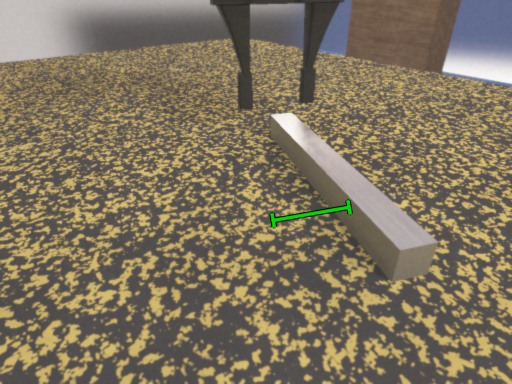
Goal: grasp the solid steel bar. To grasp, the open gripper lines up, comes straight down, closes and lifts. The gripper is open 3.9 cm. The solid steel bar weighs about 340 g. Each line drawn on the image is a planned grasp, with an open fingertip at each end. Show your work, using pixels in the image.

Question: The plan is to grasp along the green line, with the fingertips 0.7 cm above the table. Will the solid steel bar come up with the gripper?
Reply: Open fingertips: (273, 220) and (349, 207)
Way in: a finger hits the solid steel bar at (372, 191).
Answer: No.
